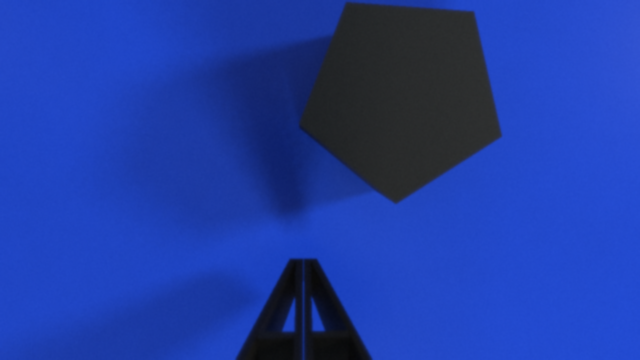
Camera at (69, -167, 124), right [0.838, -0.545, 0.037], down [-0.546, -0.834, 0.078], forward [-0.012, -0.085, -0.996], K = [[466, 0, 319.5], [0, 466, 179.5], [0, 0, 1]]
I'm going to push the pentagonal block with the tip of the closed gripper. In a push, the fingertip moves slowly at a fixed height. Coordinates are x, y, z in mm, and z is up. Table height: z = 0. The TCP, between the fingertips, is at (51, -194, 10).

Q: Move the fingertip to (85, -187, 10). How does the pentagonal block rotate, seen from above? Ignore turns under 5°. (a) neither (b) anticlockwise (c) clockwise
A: b
